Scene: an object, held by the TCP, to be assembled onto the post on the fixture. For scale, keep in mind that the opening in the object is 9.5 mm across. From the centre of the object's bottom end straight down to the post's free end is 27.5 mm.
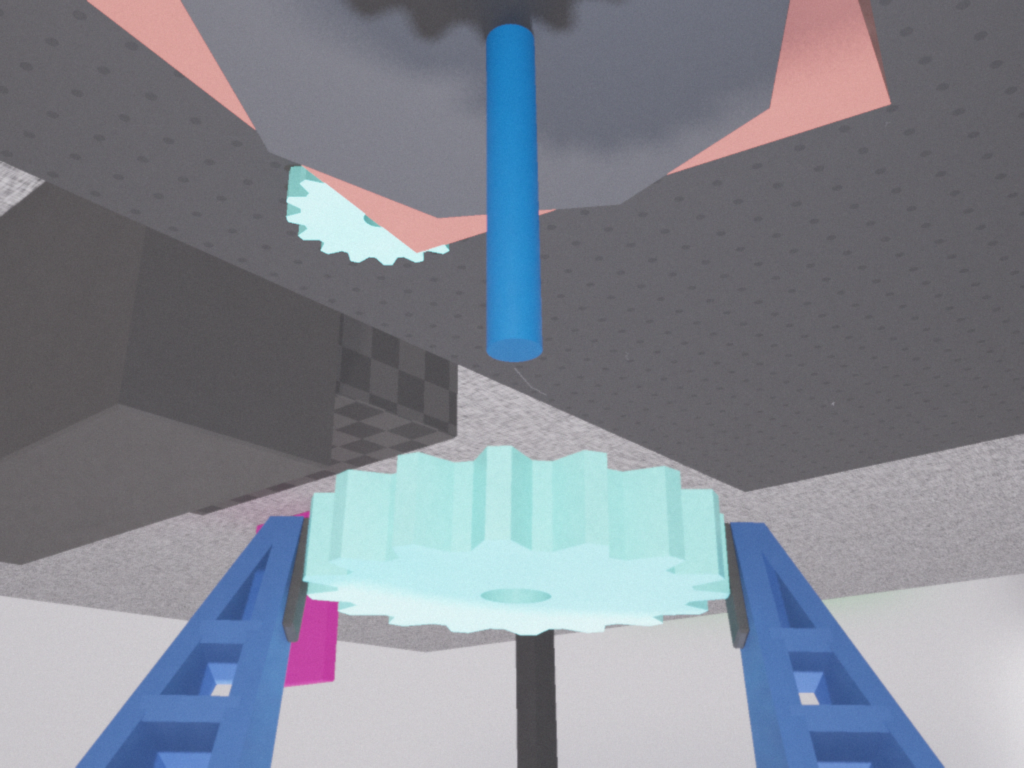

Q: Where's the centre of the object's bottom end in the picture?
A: [516, 518]

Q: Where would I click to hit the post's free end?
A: [514, 350]

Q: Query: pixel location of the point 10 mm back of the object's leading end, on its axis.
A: [515, 590]

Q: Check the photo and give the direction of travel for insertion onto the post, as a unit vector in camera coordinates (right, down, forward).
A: [-0.01, -0.92, 0.39]

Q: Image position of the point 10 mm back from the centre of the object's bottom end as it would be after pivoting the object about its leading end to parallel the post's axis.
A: [517, 591]

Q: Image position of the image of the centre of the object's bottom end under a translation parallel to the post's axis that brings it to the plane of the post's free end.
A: [514, 338]

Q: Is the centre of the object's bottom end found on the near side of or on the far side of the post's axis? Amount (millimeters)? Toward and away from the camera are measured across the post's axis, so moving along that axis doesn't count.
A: 4.1 mm to the near side

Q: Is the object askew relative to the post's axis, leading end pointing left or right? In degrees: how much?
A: 1° right

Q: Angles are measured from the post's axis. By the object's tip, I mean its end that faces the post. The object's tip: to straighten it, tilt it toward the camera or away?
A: Toward, by 2°.

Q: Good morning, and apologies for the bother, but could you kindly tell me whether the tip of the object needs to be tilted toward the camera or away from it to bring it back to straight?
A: Toward
